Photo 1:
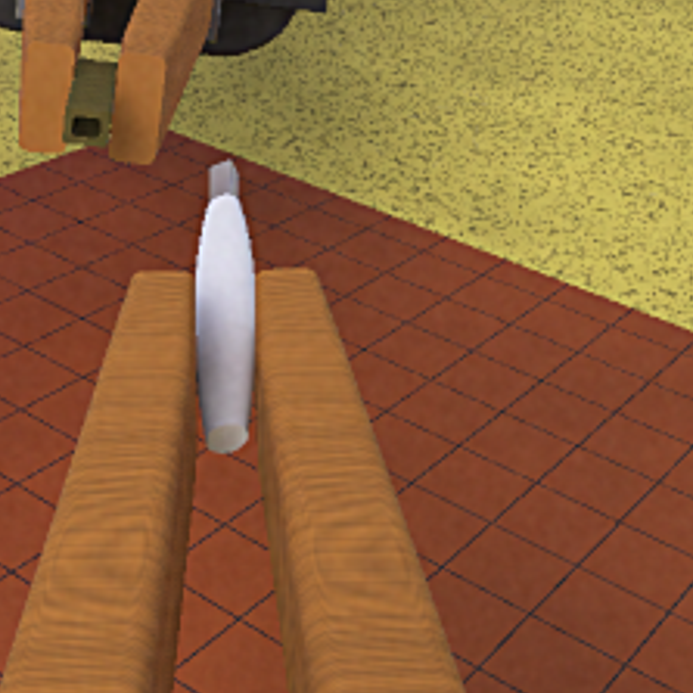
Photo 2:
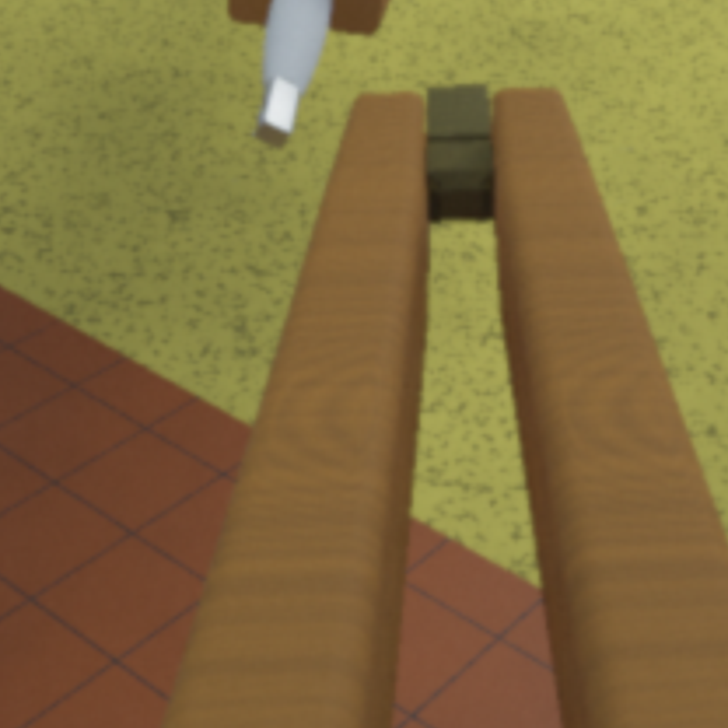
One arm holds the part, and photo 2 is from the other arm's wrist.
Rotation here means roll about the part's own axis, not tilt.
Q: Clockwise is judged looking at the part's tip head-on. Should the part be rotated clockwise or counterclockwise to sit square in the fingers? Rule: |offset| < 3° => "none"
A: Counterclockwise
